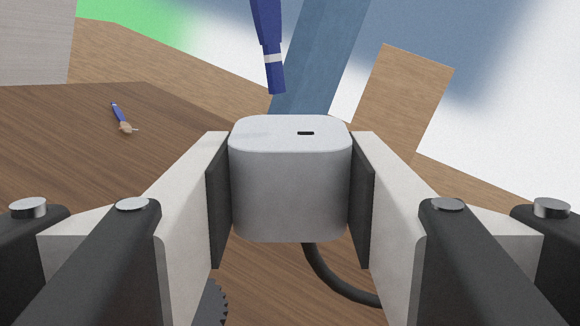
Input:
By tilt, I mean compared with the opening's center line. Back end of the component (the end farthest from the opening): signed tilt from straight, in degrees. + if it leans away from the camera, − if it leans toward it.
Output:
5°
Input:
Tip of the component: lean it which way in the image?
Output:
Left
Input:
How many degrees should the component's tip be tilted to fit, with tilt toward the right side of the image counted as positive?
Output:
-7°
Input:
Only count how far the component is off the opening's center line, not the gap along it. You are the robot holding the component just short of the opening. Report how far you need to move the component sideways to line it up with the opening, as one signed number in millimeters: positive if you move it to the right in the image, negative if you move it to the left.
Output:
+7 mm
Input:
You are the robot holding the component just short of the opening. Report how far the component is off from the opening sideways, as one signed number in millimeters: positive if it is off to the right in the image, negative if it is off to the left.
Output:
-7 mm
